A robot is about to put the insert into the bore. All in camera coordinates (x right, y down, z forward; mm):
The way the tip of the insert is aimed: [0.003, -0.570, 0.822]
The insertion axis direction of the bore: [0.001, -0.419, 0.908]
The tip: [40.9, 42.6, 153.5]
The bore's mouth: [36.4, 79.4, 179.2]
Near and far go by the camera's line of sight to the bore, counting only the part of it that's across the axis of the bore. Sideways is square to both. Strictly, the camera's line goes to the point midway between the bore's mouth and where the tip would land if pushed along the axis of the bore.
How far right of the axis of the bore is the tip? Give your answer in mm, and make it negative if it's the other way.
17.3

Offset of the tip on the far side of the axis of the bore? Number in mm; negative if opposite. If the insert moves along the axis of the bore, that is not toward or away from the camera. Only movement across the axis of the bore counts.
-40.9

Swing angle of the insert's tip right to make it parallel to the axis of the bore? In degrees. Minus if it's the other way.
-3

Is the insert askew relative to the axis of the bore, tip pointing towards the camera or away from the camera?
towards
